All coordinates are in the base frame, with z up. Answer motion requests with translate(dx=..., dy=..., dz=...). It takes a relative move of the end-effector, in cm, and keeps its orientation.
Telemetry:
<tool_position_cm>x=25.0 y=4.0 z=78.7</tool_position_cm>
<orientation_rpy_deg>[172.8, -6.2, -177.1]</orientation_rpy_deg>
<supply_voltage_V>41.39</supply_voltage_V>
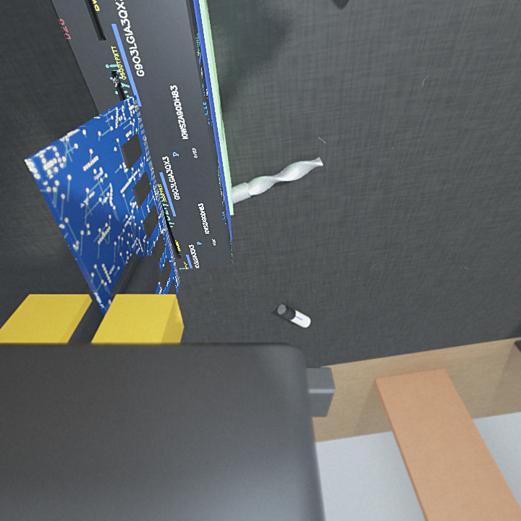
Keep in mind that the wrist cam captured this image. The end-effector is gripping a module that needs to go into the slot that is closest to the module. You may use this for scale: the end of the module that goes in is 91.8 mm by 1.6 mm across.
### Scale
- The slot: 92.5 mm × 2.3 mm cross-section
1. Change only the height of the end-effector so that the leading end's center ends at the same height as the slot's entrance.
translate(dx=0.0, dy=0.0, dz=-0.7)
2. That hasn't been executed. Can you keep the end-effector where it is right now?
translate(dx=0.0, dy=0.0, dz=0.0)
